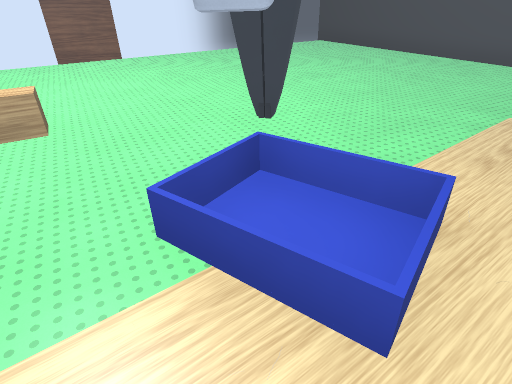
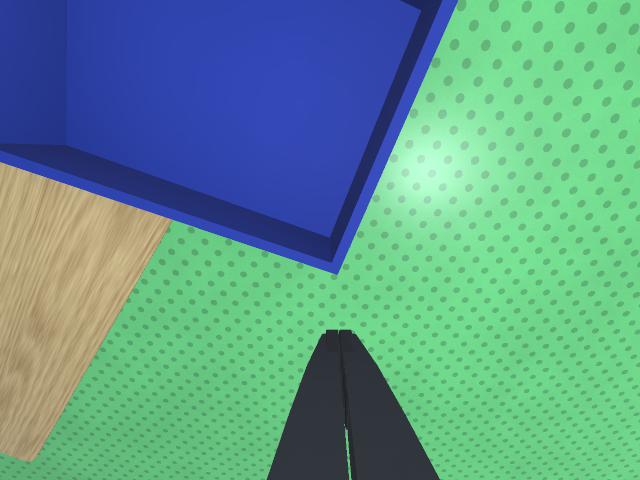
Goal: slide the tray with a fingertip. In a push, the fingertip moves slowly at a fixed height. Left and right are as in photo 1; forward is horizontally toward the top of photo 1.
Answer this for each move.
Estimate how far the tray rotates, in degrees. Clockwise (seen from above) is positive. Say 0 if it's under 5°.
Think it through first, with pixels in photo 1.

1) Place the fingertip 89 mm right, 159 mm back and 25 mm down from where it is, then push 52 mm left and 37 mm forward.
Center of mass: (300, 215)
Path: (481, 281) to (342, 231)
The line of the push goes through the center of mass.
That leaves almost no lever to turn it.
Answer: 0
